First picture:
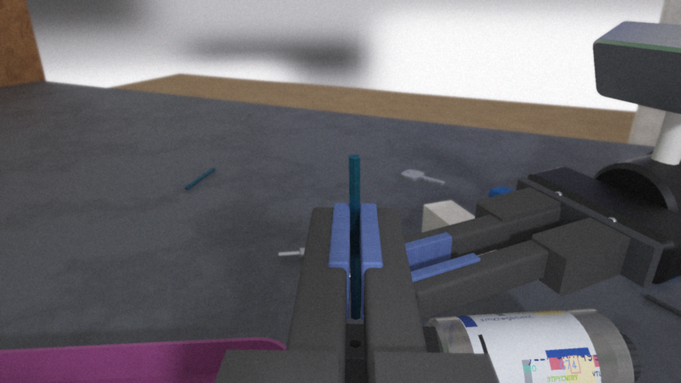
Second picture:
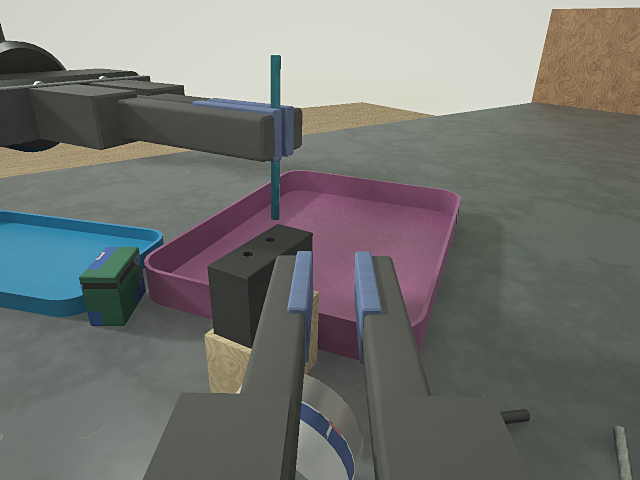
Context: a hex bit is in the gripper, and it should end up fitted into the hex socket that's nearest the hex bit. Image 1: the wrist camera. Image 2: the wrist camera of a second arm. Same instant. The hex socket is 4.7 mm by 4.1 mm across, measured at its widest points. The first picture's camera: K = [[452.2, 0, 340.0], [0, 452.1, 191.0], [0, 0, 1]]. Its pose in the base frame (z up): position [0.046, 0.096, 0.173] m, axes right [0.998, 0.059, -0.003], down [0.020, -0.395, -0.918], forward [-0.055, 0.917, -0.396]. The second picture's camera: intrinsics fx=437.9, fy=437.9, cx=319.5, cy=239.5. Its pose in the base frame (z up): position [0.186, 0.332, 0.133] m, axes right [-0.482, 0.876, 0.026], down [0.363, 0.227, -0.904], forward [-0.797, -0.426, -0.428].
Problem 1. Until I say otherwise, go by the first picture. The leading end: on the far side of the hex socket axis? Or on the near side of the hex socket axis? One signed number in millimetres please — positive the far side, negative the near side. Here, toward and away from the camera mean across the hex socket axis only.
2.5

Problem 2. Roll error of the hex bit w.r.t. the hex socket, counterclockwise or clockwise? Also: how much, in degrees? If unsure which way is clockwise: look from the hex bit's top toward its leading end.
Can't tell exactly from this view: somewhere between 13.0 deg clockwise and 15.0 deg counterclockwise. I'd look again from closer, or from another side.
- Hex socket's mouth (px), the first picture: (355, 343)
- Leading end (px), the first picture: (355, 316)
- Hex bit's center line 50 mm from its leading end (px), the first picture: (354, 195)
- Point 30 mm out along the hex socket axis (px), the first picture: (356, 277)
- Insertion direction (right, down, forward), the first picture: [0.00, 0.92, 0.40]
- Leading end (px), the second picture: (275, 218)
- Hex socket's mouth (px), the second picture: (270, 239)
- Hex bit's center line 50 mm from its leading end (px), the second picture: (275, 95)
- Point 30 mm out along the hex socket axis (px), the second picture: (269, 173)
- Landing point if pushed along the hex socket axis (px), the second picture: (275, 240)
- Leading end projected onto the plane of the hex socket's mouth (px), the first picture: (355, 338)

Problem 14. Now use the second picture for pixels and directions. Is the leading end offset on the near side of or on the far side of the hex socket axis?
Near side
